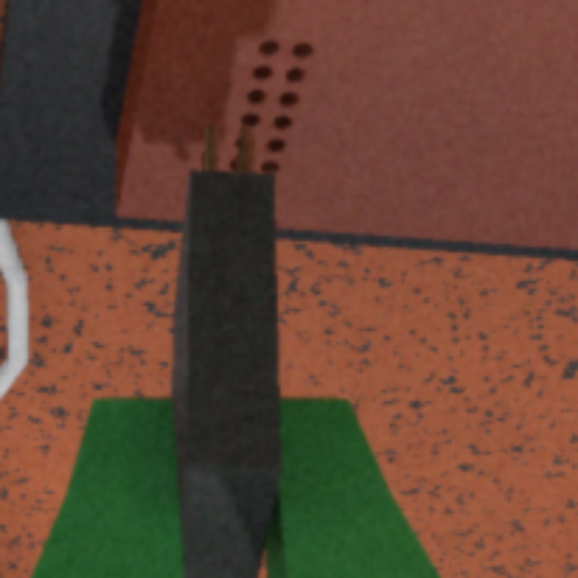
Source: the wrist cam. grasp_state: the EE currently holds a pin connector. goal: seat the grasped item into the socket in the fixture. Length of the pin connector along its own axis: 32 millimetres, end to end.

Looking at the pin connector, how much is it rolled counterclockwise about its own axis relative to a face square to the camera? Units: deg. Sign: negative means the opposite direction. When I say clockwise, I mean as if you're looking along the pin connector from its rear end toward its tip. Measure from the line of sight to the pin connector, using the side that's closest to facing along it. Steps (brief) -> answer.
Across its tip, its midline runs from (198, 188) to (244, 190)
Square to the camera, that would run from (198, 190) to (244, 189)
So it's rolled about 5° clockwise
Final answer: -5

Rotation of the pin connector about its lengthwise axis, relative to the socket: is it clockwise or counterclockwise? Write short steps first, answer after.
Across its tip, its midline runs from (198, 188) to (244, 190)
Matched to the socket, that would run from (198, 187) to (244, 192)
So it's rolled about 5° counterclockwise
Final answer: counterclockwise

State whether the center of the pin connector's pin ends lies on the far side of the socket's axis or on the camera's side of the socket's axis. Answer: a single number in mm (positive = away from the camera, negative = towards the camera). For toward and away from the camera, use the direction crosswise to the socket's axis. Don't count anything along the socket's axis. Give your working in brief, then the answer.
Tip at (221, 189), socket at (269, 110)
Gap along the axis ≈ 6.2 mm
Pushed straight in, it lands at (217, 131)
Its miss has a component of 16.0 px away from the camera
Scale that way ≈ 9.06 px/mm
Offset = 16.0 / 9.06 = 1.8 mm
Final answer: 1.8

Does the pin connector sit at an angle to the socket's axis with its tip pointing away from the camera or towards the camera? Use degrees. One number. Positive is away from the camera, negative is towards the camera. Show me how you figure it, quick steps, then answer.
Tip at (221, 189)
30 mm back along its center line: (221, 513)
If it were straight, that would be at (240, 516)
The difference has a component of 4.0 px towards the camera
At about 7.99 px/mm, that's 4.0 / 7.99 = 0.5 mm
Its rear end leans asin(0.5 / 30) = 1° that way, so its tip points away from the camera
Final answer: 1

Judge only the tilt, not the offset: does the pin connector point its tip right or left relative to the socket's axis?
right

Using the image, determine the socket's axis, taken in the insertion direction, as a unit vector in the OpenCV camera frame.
[0.02, -0.82, 0.57]

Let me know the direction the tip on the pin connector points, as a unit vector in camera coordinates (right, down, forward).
[0.07, -0.81, 0.58]

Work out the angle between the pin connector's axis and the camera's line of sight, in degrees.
46°
